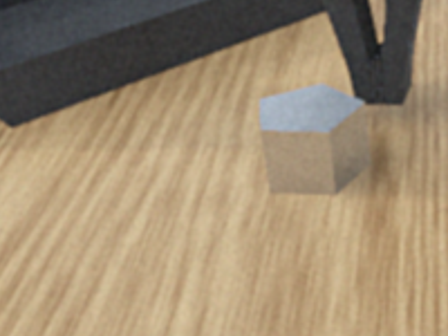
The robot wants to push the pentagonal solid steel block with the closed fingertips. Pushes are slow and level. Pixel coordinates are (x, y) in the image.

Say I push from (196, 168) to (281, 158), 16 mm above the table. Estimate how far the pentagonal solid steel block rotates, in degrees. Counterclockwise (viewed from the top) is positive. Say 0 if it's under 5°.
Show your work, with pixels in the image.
In the image, it goes mostly right.
The center of mass is at (311, 140). Projected to the push's height, it's at (310, 134).
The push's line passes below the center of mass.
Pushing right, below the center of mass, turns it counterclockwise.
Answer: 31
